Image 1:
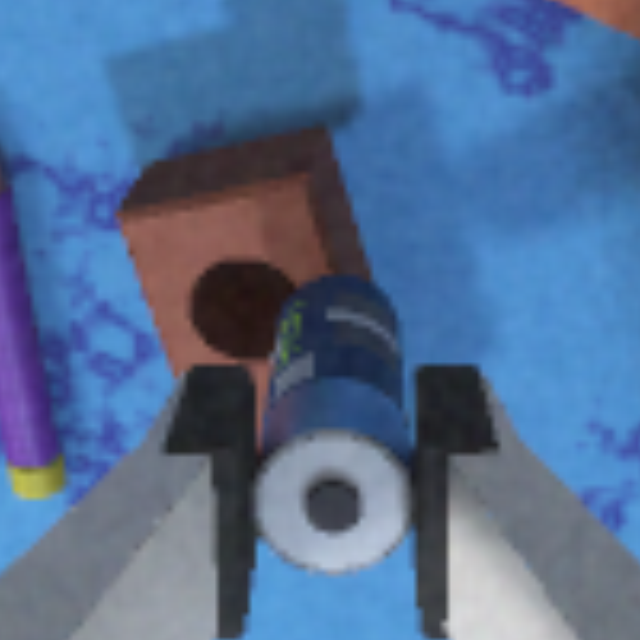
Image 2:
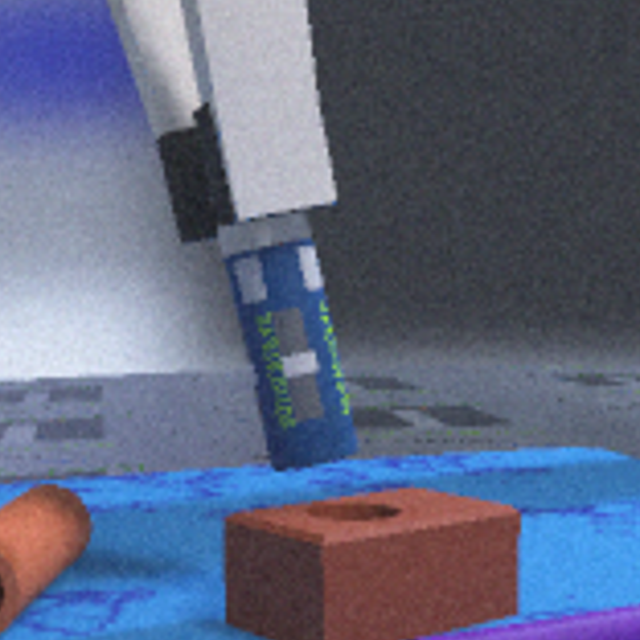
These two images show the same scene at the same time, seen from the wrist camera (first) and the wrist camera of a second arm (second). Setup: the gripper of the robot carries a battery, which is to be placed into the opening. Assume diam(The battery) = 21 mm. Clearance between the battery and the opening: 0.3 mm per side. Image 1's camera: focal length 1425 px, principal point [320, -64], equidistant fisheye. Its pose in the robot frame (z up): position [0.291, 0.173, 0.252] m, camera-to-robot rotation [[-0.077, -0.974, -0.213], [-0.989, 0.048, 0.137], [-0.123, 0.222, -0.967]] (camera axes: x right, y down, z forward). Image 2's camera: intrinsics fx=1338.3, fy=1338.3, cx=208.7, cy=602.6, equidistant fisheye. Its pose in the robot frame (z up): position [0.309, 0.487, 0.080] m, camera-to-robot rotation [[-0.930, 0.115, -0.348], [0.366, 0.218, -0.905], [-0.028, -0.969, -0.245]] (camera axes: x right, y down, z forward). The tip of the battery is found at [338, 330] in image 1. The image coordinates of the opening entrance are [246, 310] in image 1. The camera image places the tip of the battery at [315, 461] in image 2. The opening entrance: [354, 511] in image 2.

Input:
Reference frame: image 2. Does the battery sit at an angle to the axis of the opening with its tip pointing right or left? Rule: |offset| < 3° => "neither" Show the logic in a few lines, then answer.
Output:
Tip at [315, 461]
50 mm back along its center line: [269, 253]
If it were straight, that would be at [311, 247]
The difference has a component of 43.1 px left
At about 4.33 px/mm, that's 43.1 / 4.33 = 10.0 mm
Its tail end leans asin(10.0 / 50) = 12° that way, so its tip points right
Final answer: Right

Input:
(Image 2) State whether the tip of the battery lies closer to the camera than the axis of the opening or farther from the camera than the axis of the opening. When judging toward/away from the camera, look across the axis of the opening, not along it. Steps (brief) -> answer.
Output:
Image 2: tip at [315, 461], opening at [354, 511]
Image 1: tip at [338, 330], opening at [246, 310]
Let g be the gap along the axis, d the offset away from image 2's camera, and s the offset to the right in image 2
s ≈ -8.7 mm
In image 2 it looks 11.9 mm out along the axis: 0.98 g + 0.18 d = 11.9
In image 1 it looks 16.2 mm across the axis (right is positive): 1.0 d - 0.06 s = 16.2
Solving: g = 9.3 mm, d = 15.7 mm
Final answer: Farther

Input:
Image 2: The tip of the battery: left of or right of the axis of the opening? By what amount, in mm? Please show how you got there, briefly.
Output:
Tip at [315, 461], opening at [354, 511]
Gap along the axis ≈ 9.2 mm
Pushed straight in, it lands at [316, 500]
Its miss has a component of 37.7 px left
Scale that way ≈ 4.34 px/mm
Offset = 37.7 / 4.34 = 8.7 mm
Final answer: Left, 8.7 mm

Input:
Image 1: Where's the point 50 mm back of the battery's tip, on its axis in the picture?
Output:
[335, 443]

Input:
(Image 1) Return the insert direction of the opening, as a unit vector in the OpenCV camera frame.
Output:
[0.12, -0.22, 0.97]

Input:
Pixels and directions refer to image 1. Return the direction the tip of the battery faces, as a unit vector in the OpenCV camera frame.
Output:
[0.02, -0.05, 1.00]

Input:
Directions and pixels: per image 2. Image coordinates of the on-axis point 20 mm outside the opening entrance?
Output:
[353, 423]

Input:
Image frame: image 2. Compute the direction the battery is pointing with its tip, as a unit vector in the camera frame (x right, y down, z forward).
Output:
[0.22, 0.95, 0.20]

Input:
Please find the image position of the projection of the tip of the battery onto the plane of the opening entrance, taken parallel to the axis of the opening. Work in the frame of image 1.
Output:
[344, 306]

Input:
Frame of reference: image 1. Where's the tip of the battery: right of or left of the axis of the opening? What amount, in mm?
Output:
Right, 16.6 mm

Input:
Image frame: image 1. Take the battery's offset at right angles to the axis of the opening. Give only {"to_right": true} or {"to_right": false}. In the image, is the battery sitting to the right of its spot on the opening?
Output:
{"to_right": true}
